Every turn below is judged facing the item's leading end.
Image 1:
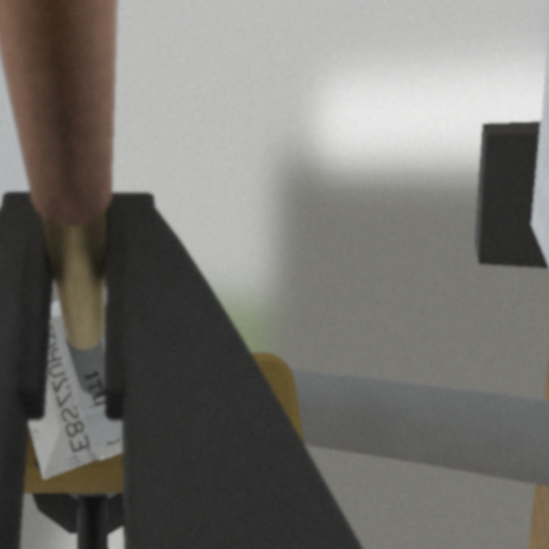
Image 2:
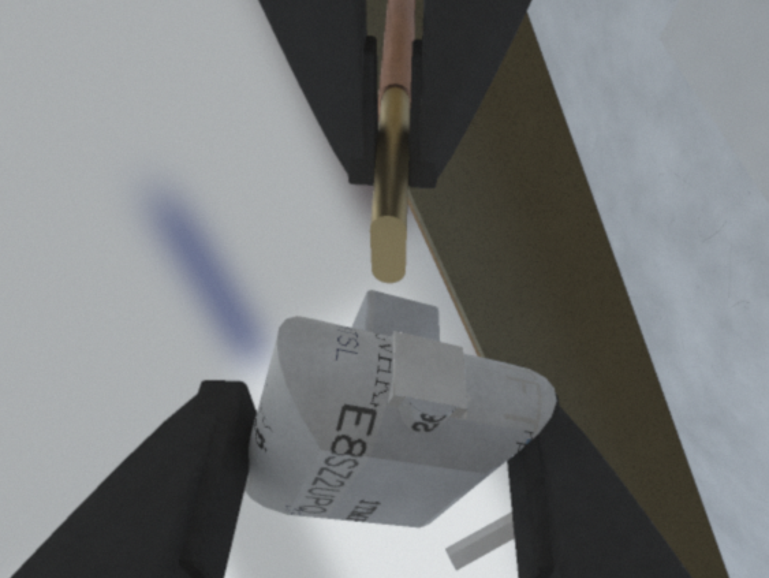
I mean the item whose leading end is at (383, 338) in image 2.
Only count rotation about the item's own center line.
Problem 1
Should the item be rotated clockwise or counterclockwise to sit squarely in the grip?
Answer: Clockwise
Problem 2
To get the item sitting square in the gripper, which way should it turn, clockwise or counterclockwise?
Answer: Clockwise
